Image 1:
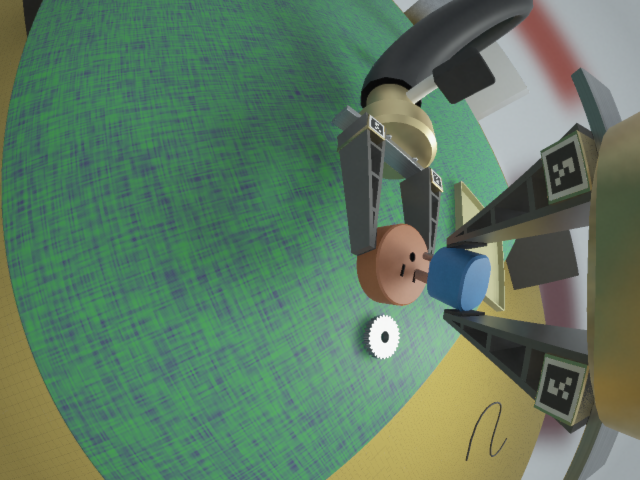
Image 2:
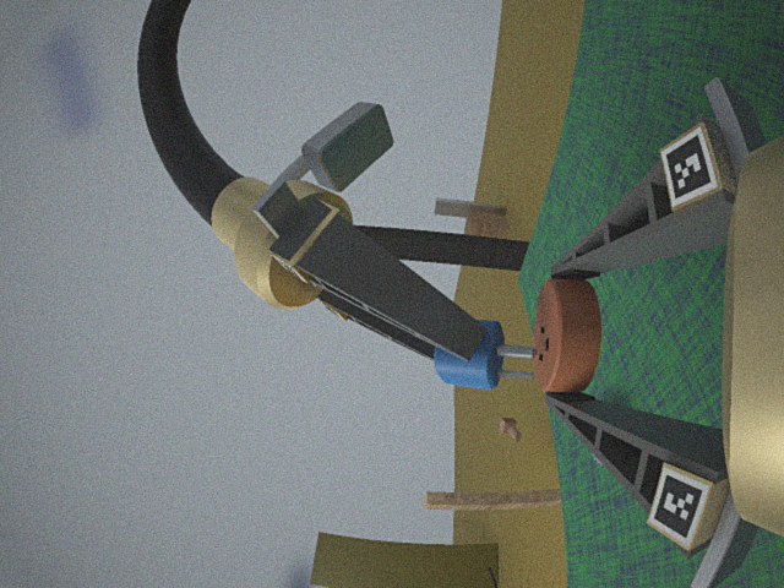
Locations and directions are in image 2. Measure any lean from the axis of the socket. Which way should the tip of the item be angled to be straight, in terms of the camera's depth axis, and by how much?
Away from the camera, 17°
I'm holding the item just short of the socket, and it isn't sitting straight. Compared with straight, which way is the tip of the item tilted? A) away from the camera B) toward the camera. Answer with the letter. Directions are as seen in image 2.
B
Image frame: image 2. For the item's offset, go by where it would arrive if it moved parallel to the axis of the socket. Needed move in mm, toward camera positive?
-2.9 mm
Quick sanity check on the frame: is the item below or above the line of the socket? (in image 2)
Below
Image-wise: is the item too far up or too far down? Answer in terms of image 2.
Too far down
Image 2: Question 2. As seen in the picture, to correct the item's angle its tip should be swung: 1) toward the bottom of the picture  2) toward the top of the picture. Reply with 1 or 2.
2
